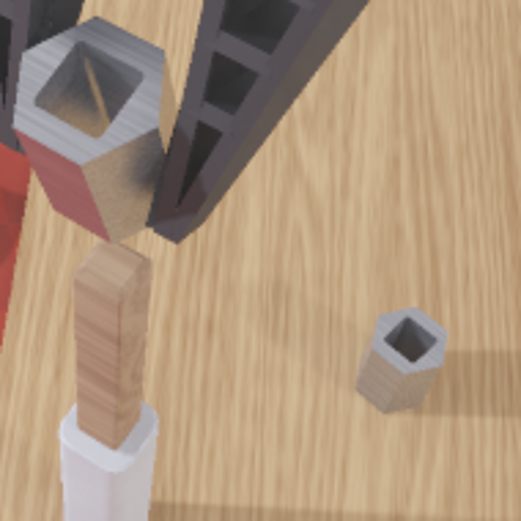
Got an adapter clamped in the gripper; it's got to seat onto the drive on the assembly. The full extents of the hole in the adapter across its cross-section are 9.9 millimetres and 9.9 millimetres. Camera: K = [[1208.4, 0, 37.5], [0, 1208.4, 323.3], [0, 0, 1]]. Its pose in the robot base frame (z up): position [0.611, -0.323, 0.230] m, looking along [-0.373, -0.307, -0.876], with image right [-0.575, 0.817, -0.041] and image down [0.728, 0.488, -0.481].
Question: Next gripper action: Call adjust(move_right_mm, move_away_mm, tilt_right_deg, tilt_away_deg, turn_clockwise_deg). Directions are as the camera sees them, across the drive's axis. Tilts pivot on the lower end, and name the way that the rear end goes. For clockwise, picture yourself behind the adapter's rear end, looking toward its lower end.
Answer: adjust(-0.6, 3.7, 9, 10, -2)
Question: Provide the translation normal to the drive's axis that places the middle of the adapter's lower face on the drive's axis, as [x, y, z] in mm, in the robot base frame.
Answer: [-2.8, -2.5, 0.0]
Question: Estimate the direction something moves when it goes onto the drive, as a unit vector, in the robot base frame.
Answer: [0.00, 0.00, -1.00]
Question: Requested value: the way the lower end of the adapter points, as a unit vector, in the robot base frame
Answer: [-0.23, 0.05, -0.97]
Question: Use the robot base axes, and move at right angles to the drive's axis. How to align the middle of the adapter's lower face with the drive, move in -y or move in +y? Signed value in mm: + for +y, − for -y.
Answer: -2
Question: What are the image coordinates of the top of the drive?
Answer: [112, 264]
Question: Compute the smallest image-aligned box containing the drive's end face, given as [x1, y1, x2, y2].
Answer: [77, 234, 147, 294]
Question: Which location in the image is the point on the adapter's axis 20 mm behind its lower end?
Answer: [94, 105]
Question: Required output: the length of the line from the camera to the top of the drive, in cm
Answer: 19.0 cm
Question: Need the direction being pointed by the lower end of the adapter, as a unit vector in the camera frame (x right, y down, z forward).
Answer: [0.21, 0.32, 0.92]
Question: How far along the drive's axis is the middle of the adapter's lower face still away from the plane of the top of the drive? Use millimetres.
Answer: 28 mm
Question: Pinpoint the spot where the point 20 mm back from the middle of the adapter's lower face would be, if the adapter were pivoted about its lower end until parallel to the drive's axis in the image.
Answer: [122, 80]
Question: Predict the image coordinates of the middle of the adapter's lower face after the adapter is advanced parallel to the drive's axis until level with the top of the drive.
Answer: [116, 284]
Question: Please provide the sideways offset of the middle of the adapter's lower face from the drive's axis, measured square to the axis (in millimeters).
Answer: 4 mm
